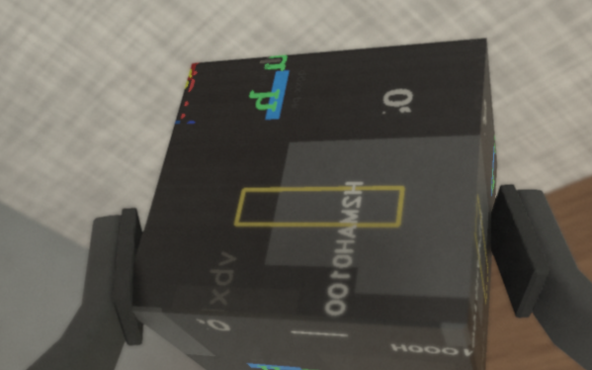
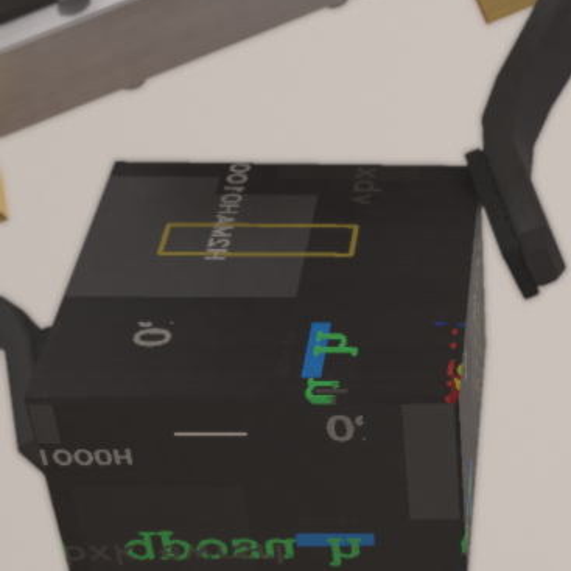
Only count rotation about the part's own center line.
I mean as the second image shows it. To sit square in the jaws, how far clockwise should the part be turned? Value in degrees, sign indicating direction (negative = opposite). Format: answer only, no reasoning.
-19
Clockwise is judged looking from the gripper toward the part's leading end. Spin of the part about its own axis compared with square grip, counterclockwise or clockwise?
Counterclockwise
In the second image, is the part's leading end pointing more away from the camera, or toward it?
Toward
